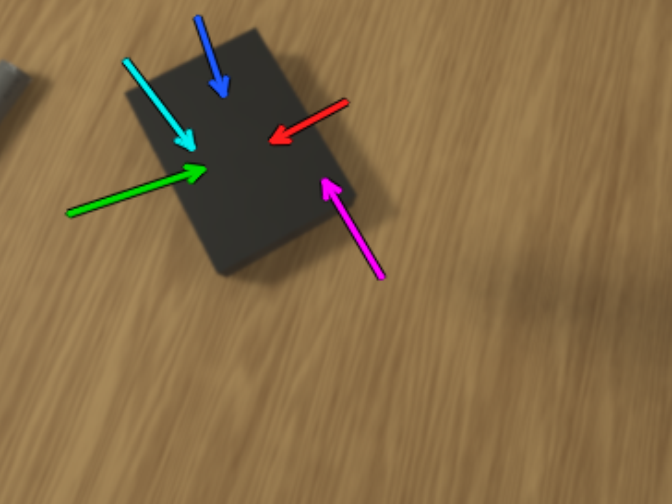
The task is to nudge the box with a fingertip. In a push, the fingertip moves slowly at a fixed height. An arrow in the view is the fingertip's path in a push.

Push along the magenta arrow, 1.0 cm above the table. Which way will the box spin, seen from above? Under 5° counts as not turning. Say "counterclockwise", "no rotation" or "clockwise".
counterclockwise
